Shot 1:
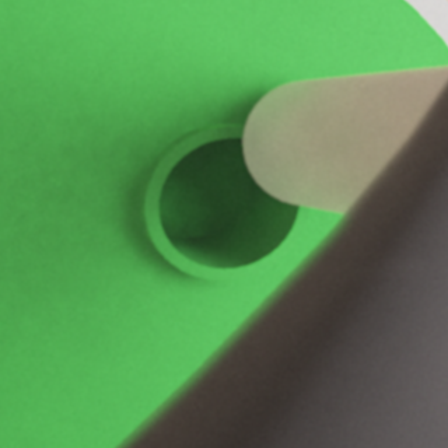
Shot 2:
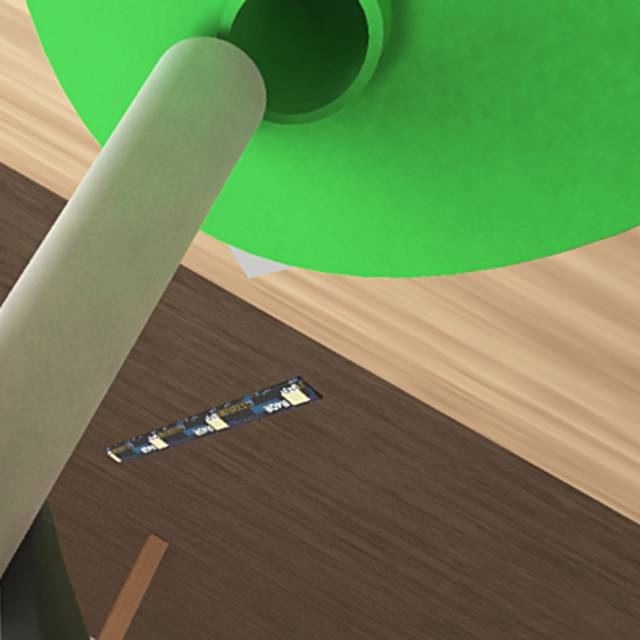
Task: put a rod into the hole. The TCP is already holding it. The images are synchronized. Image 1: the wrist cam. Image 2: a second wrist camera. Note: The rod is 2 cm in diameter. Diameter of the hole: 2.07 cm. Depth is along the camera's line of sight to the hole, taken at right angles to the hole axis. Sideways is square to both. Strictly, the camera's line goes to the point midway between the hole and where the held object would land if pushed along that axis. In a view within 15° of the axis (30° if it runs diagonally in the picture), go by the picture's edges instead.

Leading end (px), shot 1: [308, 142]
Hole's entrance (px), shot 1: [232, 203]
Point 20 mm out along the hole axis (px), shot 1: [270, 226]
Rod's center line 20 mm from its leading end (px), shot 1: [356, 145]
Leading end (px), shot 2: [207, 96]
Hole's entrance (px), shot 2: [294, 49]
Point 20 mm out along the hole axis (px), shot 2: [245, 133]
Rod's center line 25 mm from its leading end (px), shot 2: [141, 205]
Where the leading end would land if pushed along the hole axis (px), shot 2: [211, 89]
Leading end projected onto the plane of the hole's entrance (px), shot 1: [304, 141]
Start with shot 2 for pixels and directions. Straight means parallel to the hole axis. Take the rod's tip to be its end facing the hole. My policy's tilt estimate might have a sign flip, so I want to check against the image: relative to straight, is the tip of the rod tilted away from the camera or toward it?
The tip is tilted toward the camera.
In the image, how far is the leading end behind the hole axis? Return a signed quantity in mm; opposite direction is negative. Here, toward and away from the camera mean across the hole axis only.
+12.1
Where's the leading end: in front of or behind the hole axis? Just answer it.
Behind
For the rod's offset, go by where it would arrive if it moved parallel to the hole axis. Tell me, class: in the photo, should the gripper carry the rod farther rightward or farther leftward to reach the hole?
It should carry it farther rightward.
